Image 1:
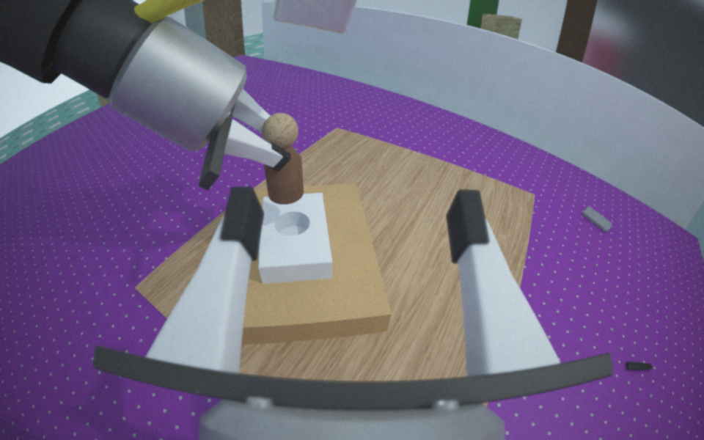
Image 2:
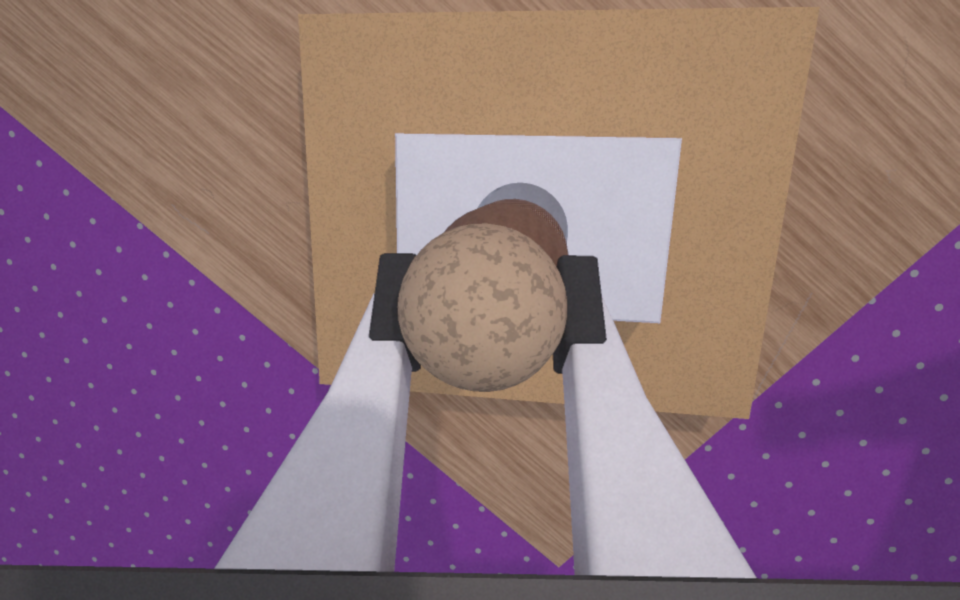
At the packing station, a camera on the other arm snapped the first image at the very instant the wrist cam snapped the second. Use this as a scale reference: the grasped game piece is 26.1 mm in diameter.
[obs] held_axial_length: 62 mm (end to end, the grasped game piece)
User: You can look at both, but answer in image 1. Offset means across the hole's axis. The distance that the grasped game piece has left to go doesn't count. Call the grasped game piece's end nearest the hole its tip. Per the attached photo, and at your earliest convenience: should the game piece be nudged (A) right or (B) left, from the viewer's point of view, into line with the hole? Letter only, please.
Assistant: A
